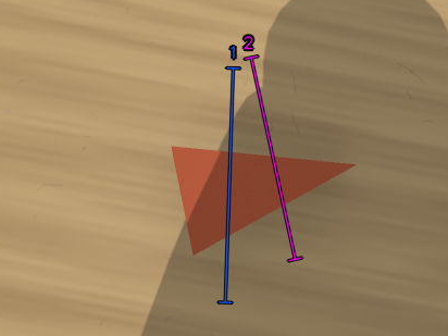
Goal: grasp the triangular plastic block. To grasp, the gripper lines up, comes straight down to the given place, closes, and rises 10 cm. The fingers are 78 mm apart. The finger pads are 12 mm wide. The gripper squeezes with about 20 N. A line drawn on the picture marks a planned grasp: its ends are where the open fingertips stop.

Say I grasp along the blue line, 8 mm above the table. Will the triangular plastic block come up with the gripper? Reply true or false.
true
